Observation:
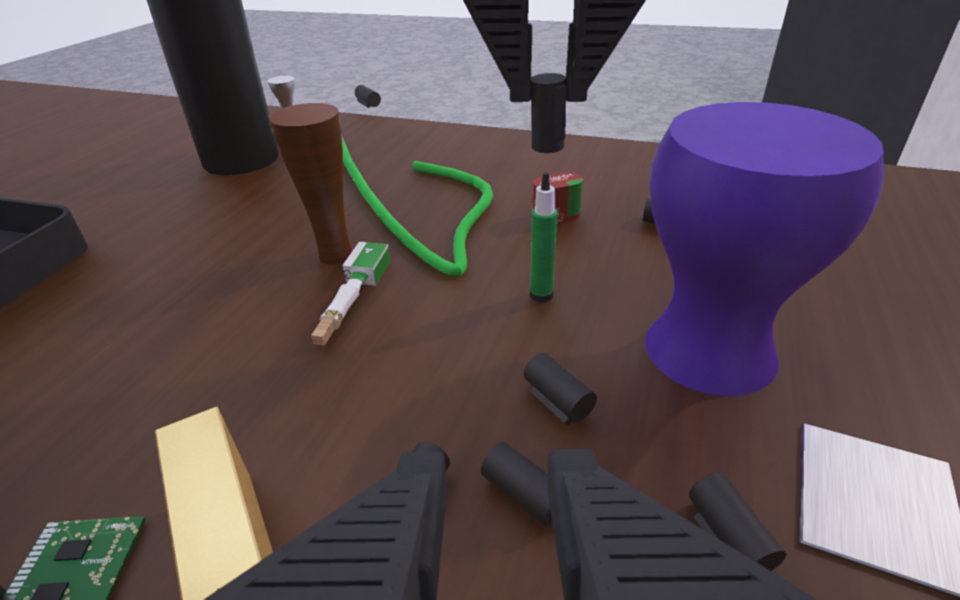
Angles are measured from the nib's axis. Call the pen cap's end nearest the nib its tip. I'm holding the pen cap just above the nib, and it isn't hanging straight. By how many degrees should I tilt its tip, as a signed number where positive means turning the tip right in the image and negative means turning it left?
-2.0°
